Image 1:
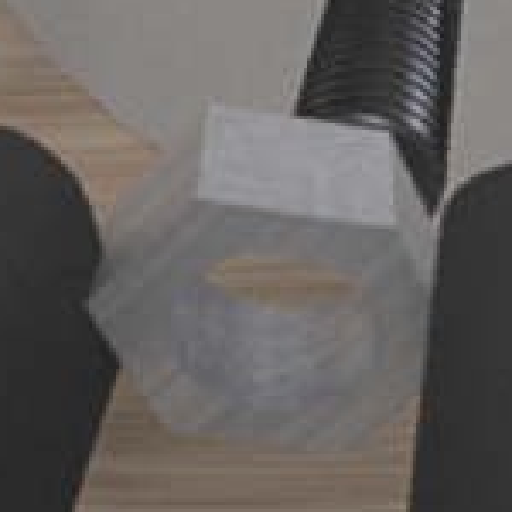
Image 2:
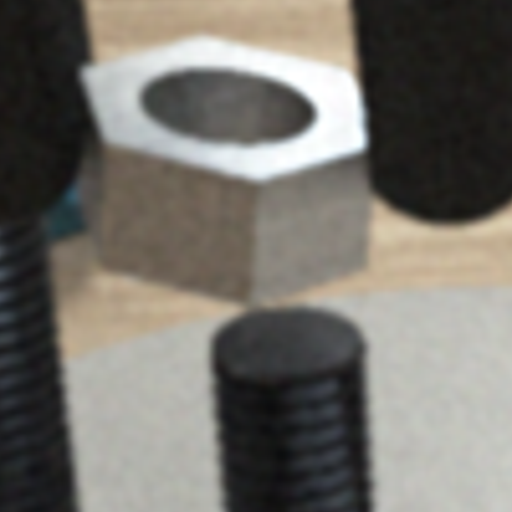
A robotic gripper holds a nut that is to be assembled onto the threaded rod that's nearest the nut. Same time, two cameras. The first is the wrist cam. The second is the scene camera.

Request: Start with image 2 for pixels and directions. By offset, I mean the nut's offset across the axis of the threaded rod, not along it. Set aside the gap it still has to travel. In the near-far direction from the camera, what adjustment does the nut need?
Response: Move it nearer the camera.
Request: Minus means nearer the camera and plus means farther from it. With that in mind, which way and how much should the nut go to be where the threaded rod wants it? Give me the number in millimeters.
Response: -1.7 mm
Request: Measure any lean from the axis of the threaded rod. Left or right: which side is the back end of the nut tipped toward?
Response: Right
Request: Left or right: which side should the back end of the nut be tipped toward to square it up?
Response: Left
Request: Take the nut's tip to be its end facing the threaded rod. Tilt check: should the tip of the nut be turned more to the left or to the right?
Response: right
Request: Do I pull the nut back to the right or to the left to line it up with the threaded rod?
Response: right
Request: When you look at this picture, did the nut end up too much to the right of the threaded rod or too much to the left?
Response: left
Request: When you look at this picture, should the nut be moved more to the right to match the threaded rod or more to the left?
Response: right
